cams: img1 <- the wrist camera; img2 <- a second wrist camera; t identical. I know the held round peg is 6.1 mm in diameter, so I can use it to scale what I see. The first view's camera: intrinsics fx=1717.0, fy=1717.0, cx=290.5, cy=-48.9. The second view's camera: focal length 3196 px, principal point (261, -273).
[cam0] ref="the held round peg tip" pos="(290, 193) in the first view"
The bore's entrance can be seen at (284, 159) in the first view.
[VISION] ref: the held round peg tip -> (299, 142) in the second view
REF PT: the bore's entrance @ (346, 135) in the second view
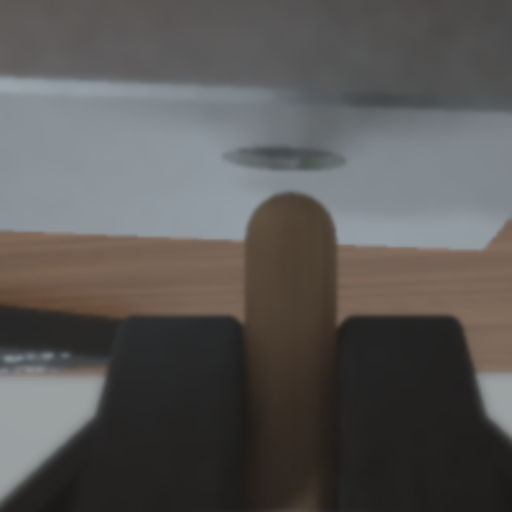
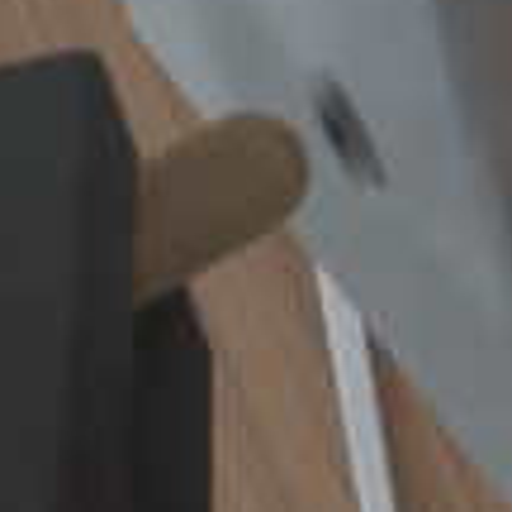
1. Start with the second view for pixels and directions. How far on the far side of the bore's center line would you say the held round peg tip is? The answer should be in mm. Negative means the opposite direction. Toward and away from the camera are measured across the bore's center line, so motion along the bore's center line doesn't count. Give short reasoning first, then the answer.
The second view: tip at (299, 142), bore at (346, 135)
The first view: tip at (290, 193), bore at (284, 159)
Let g be the gap along the axis, d the offset away from the second view's camera, and s the offset downward in the second view
s ≈ -0.8 mm
In the second view it looks 2.3 mm out along the axis: 0.97 g + 0.23 d = 2.3
In the first view it looks 0.6 mm across the axis (right is positive): 0.66 d + 0.75 s = 0.6
Solving: g = 1.9 mm, d = 1.8 mm
Answer: +1.8
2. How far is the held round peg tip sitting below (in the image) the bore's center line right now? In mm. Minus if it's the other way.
-0.8
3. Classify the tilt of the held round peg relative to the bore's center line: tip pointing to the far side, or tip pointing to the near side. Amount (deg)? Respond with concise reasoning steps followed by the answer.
If it were straight, the held round peg would be seen about 78° from end-on
It's seen about 77° from end-on
Its rear end leans 78 - 77 = 1° to the near side, so its tip points to the far side
Answer: far side, 1°
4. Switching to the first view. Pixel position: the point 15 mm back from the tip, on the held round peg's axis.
(290, 424)
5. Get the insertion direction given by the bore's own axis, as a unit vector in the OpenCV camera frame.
[0.04, -0.95, 0.31]
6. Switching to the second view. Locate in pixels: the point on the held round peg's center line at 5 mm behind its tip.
(215, 191)
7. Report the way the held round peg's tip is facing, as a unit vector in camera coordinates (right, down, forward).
[0.84, -0.46, 0.28]
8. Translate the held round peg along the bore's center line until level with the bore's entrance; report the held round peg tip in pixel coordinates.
(333, 125)
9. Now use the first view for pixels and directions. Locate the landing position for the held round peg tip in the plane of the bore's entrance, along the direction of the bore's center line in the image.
(292, 164)
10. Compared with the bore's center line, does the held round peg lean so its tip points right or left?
left
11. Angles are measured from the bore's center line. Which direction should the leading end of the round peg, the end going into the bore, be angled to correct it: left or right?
right
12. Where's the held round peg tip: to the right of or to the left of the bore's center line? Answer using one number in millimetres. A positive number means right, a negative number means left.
+0.5
